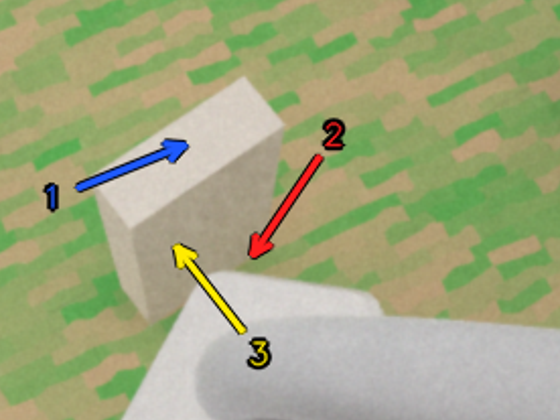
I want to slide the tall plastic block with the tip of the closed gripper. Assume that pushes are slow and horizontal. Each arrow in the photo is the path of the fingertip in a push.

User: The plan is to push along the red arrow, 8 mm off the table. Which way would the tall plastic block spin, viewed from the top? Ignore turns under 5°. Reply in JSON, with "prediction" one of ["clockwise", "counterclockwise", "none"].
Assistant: {"prediction": "clockwise"}
